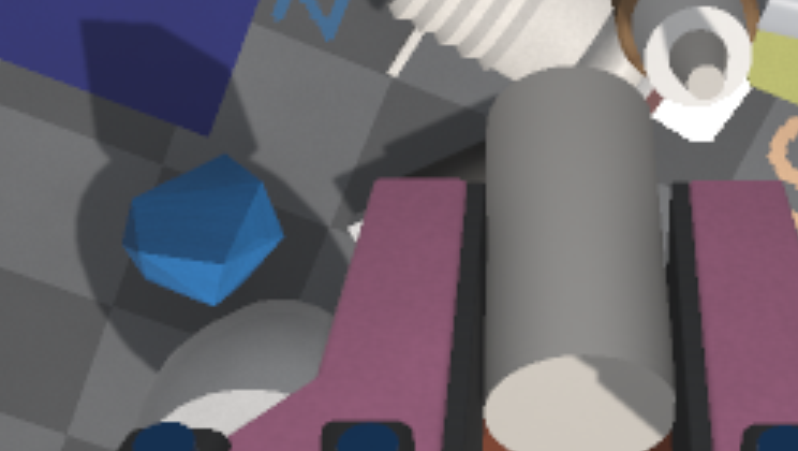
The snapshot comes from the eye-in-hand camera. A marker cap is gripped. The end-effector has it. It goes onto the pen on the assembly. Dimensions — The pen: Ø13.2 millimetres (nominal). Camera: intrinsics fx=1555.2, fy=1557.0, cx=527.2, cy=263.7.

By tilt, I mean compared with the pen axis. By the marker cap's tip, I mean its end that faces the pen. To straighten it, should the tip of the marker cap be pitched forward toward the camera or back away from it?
The tip should be pitched back away from the camera.

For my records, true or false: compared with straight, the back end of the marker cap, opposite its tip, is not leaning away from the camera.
False

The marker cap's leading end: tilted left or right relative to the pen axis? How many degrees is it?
Right, 4°

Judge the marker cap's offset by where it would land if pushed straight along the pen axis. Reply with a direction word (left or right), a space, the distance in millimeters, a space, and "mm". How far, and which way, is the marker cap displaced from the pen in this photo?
left 15 mm

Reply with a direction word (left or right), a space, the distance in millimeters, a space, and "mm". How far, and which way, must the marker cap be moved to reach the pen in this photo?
right 15 mm
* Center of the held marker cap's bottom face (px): [569, 125]
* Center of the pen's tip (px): [705, 82]
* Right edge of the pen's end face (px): [724, 79]
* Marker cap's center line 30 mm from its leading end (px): [578, 357]
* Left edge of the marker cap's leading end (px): [488, 136]
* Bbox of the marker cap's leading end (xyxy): [487, 64, 651, 181]
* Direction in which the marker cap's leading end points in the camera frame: [-0.01, -0.76, 0.65]
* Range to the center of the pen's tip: 16.8 cm
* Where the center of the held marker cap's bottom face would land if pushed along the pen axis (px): [567, 103]
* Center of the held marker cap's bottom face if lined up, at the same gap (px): [712, 104]
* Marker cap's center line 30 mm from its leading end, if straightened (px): [581, 263]
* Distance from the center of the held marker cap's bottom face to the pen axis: 0.015 m
